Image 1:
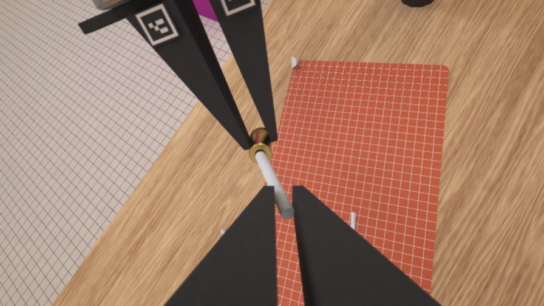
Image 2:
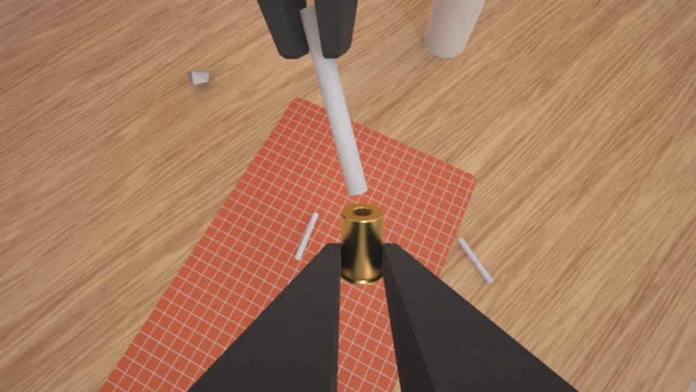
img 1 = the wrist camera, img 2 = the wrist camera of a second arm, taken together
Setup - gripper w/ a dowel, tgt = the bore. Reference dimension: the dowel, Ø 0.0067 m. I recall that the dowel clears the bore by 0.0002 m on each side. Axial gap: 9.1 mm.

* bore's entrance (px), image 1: (260, 154)
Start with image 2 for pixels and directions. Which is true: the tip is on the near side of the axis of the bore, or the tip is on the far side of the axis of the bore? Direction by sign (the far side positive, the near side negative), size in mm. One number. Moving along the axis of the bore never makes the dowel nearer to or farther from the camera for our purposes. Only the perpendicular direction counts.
-3.3
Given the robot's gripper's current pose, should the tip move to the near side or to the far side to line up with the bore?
far side
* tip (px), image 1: (260, 156)
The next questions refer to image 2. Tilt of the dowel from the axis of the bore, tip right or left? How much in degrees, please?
right, 15°
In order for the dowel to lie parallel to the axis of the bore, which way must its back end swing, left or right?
right
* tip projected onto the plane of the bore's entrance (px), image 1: (261, 149)
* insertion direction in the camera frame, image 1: [0.01, -0.46, 0.89]
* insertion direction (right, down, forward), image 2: [0.00, 0.92, 0.38]
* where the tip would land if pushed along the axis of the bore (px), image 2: (357, 215)
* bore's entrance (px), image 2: (362, 211)
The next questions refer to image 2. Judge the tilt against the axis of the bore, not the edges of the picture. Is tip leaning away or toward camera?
toward
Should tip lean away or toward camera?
away
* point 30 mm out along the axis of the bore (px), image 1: (258, 178)
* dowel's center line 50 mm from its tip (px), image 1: (283, 203)
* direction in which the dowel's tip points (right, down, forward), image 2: [0.25, 0.92, 0.30]
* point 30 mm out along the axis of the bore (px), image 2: (363, 129)
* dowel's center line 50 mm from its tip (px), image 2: (318, 38)
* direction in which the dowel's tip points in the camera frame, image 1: [-0.25, -0.44, 0.86]
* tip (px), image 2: (358, 191)
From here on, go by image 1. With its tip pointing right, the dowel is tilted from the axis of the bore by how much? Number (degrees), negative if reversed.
-15
